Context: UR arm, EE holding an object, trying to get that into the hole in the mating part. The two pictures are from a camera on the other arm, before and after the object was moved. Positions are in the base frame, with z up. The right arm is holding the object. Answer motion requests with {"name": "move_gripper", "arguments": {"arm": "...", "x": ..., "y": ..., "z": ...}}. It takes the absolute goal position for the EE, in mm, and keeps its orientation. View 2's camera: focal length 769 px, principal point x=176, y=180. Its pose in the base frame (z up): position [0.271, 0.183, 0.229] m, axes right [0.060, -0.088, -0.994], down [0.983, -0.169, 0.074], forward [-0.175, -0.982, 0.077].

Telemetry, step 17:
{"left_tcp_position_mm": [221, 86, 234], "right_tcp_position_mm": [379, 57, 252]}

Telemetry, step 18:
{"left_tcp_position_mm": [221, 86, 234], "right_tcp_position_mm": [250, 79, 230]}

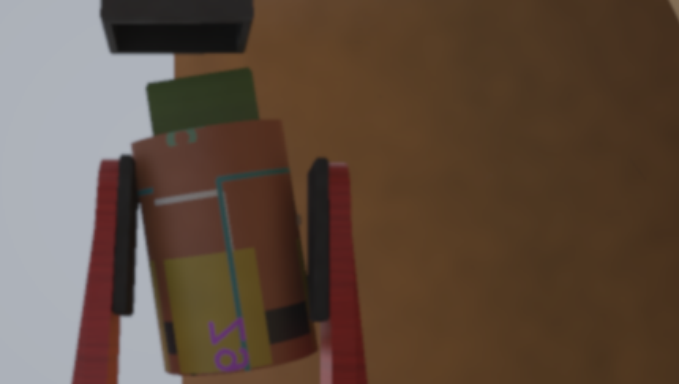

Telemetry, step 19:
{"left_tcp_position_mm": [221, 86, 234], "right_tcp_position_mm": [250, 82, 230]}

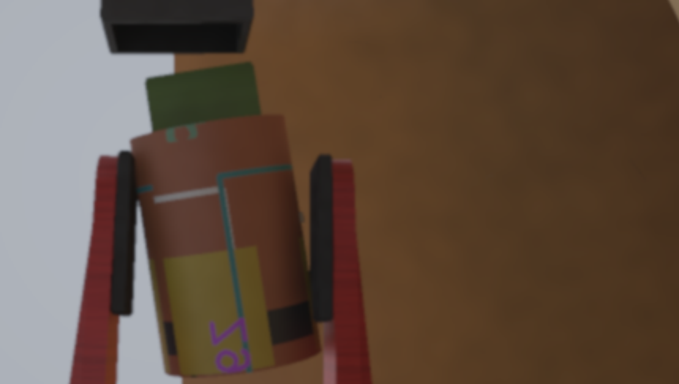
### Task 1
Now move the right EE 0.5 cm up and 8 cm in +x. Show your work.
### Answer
Now at [250, 82, 230]
Move by [80, 0, 5]
x: 250 + 80 = 330
y: 82 + 0 = 82
z: 230 + 5 = 235
So: {"name": "move_gripper", "arguments": {"arm": "right", "x": 330, "y": 82, "z": 235}}
